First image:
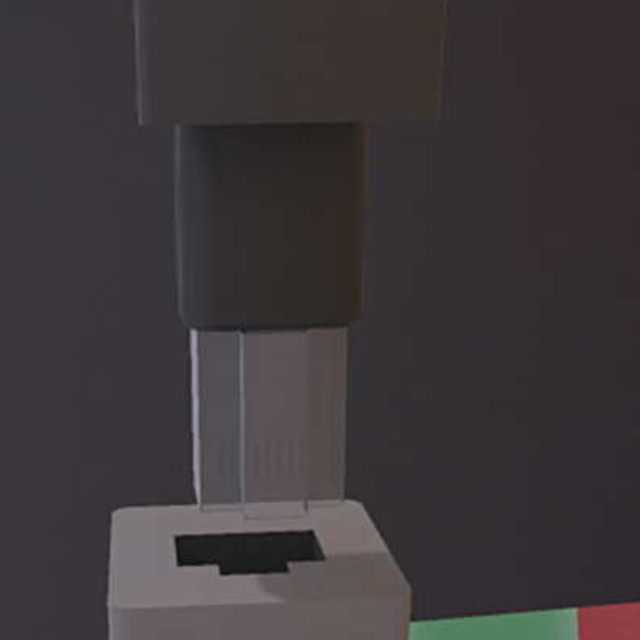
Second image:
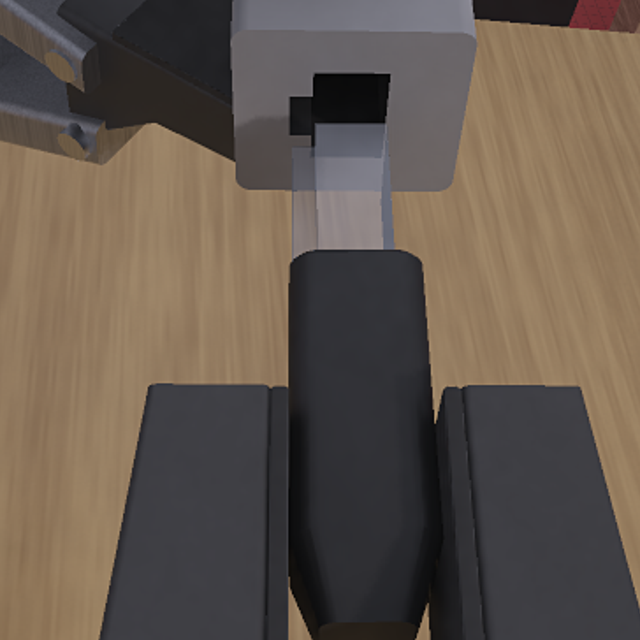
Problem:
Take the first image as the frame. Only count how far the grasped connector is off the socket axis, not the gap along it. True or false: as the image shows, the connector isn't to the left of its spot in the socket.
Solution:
True
